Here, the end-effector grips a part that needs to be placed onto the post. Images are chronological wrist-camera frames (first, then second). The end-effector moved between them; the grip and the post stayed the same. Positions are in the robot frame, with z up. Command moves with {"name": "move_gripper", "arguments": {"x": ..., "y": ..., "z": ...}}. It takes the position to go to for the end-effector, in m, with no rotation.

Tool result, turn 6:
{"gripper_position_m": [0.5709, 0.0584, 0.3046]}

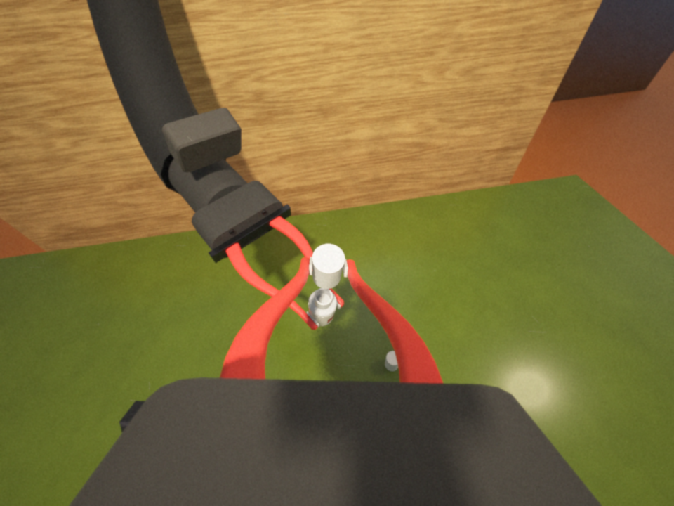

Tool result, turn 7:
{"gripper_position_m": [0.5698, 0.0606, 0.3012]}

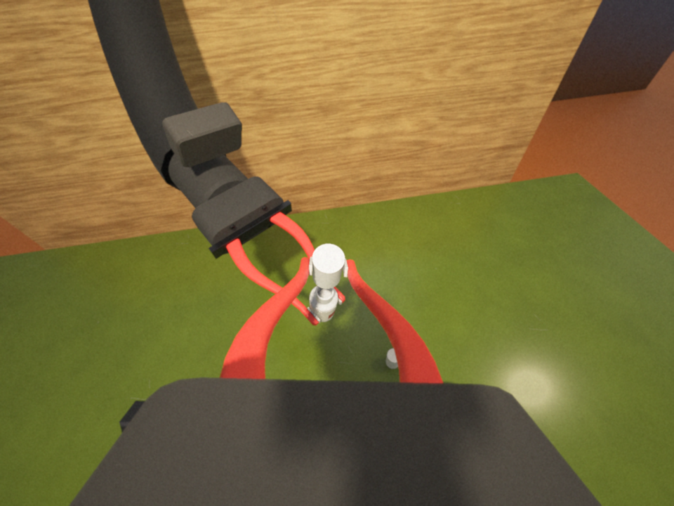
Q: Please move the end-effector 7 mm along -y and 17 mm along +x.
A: {"name": "move_gripper", "arguments": {"x": 0.5868, "y": 0.0536, "z": 0.3012}}
